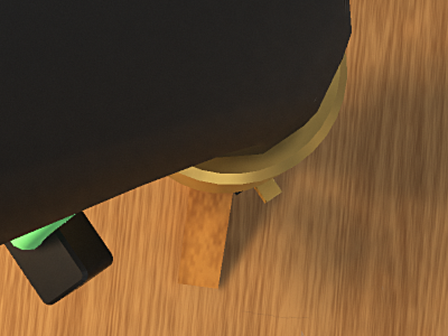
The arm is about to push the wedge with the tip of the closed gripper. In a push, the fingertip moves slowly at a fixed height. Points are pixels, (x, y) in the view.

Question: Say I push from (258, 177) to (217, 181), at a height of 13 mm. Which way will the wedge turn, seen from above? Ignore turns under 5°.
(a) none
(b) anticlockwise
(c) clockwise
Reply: b
